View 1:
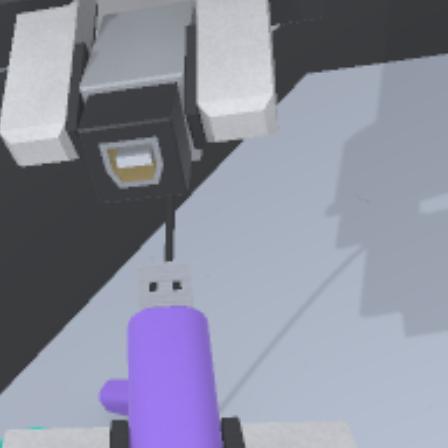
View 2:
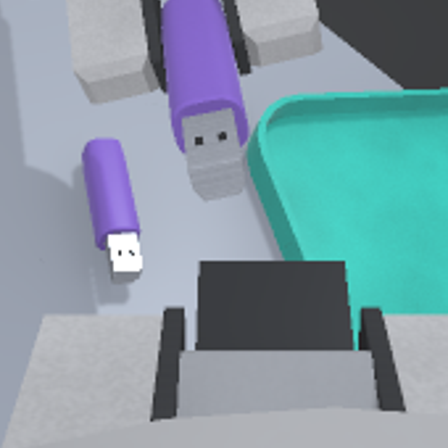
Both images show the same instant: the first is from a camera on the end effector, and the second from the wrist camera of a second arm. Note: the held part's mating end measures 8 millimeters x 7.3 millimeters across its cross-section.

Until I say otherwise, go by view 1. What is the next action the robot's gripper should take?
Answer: Swing the held part's rear end 8° left, pivoting on its tip. Turn it 9° counterclockwise, as seen from its rear end. Move the held part 8.3 mm left and 3.3 mm toward the camera. Then guide it straight in.
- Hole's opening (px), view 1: (133,163)
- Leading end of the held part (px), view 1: (164,277)
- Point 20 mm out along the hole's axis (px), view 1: (119,232)
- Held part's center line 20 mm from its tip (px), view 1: (170,375)
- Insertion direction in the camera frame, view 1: [0.12, -0.64, 0.76]
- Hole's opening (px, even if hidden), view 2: (270,300)
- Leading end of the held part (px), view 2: (218,181)
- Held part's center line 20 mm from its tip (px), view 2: (206,98)
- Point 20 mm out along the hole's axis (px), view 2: (266,180)
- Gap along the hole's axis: 25.3 mm
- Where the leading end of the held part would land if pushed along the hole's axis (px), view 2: (215,328)
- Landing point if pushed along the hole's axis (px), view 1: (176,185)
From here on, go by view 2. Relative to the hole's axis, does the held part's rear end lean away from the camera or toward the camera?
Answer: Away
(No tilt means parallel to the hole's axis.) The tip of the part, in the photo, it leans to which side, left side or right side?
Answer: right
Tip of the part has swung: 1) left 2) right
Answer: 2
